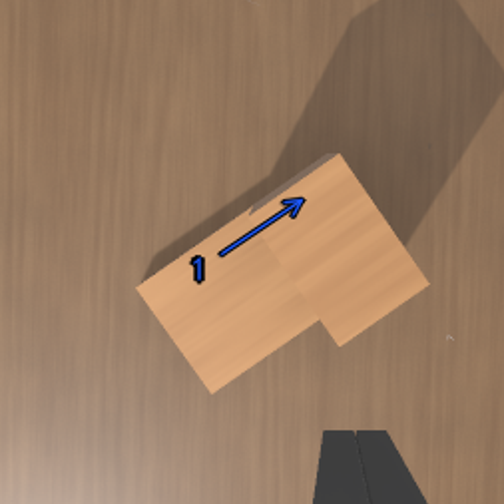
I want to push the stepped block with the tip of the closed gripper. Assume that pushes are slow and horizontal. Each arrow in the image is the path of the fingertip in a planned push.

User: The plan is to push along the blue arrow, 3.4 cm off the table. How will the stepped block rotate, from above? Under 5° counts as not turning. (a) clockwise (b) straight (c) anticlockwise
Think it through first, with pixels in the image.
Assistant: The push goes from (221, 254) to (301, 200).
In the image, it goes mostly right.
The center of mass is at (309, 253).
The push's line passes above the center of mass.
Pushing right, above the center of mass, turns it clockwise.
Answer: a
